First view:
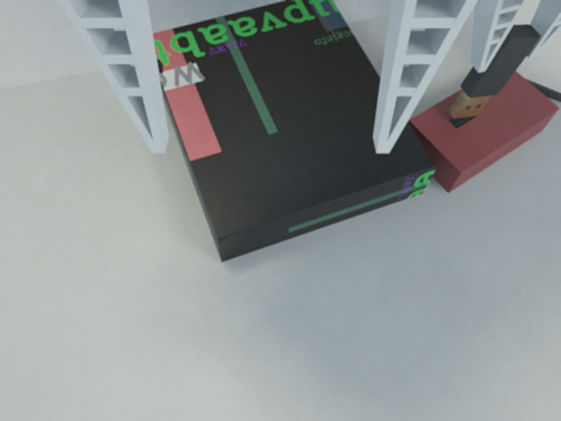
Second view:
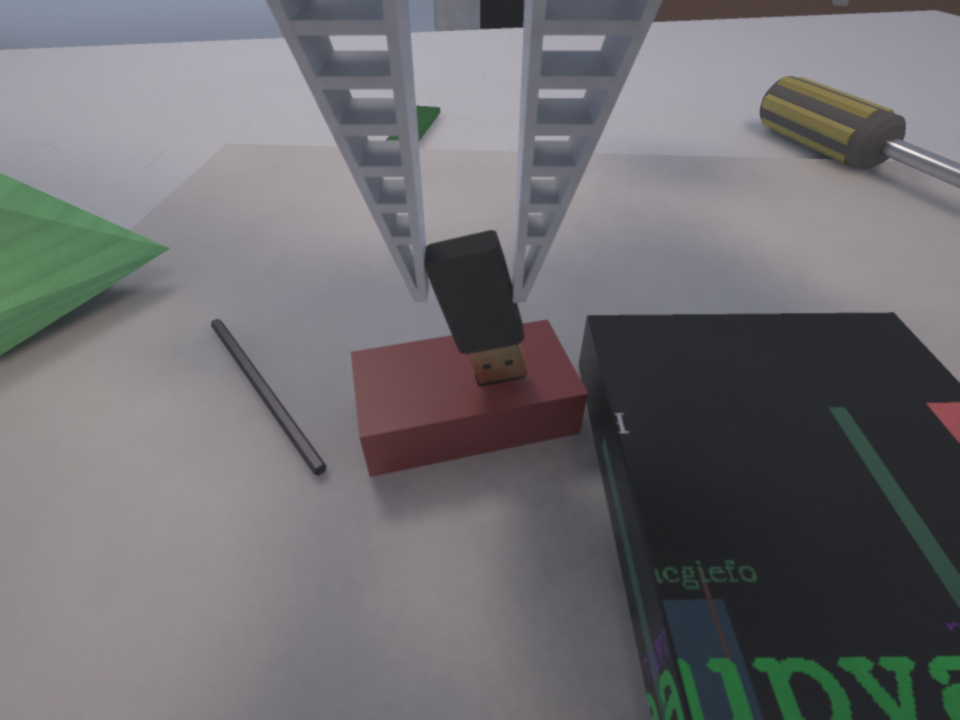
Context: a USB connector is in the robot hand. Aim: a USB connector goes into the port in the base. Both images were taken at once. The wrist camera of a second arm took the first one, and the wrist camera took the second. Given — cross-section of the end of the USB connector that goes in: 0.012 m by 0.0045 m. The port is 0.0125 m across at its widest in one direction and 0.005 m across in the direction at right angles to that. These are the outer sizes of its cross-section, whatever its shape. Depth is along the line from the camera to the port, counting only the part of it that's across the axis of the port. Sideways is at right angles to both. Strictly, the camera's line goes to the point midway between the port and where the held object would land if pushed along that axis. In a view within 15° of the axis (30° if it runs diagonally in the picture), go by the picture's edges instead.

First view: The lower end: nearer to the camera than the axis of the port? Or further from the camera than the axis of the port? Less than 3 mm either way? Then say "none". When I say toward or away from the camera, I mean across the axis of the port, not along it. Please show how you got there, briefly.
The first view: lower end at (462, 113), port at (463, 117)
The second view: lower end at (502, 373), port at (500, 375)
Let g be the gap along the axis, d the offset away from the first view's camera, and s the offset to the right in the first view
s ≈ -1.0 mm
In the first view it looks 1.2 mm out along the axis: 0.68 g + 0.73 d = 1.2
In the second view it looks 0.6 mm out along the axis: 0.71 g - 0.47 d + 0.53 s = 0.6
Solving: g = 1.7 mm, d = 0.1 mm
=> none
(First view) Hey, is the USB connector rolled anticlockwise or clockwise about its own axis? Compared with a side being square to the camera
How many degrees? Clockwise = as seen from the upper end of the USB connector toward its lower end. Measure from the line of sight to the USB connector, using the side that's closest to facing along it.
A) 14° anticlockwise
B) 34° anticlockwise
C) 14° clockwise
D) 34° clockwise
D
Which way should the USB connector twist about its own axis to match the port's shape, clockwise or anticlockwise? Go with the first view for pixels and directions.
anticlockwise
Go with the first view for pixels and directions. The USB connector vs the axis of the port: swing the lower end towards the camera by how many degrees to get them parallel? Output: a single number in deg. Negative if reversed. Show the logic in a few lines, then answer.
If it were straight, the USB connector would be seen about 43° from end-on
It's seen about 56° from end-on
Its upper end leans 56 - 43 = 13° further from the camera, so its lower end points nearer to the camera
=> -13
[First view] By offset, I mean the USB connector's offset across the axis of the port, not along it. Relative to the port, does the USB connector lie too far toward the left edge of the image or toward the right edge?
It lies too far toward the left edge.
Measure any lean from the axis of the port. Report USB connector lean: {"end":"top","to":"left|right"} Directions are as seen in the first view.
{"end":"top","to":"right"}
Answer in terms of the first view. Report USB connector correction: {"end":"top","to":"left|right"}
{"end":"top","to":"left"}
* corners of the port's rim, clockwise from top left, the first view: (447, 120), (470, 106), (479, 114), (456, 128)
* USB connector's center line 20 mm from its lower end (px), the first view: (490, 73)
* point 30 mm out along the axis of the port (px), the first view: (492, 62)
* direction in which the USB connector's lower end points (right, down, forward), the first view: [-0.24, 0.57, 0.78]
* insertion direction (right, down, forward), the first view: [-0.03, 0.47, 0.88]
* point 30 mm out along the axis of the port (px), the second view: (503, 274)
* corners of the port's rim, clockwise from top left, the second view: (473, 373), (521, 364), (527, 378), (478, 387)
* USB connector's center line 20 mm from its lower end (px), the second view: (482, 314)
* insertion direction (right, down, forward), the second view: [0.01, 0.73, 0.69]
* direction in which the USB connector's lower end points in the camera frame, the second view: [0.25, 0.67, 0.70]
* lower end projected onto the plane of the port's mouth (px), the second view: (502, 378)
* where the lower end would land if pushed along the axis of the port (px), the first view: (461, 116)
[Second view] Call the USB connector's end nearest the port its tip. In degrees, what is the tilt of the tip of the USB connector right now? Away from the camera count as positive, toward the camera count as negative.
+4°
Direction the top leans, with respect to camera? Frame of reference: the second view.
Toward the camera.
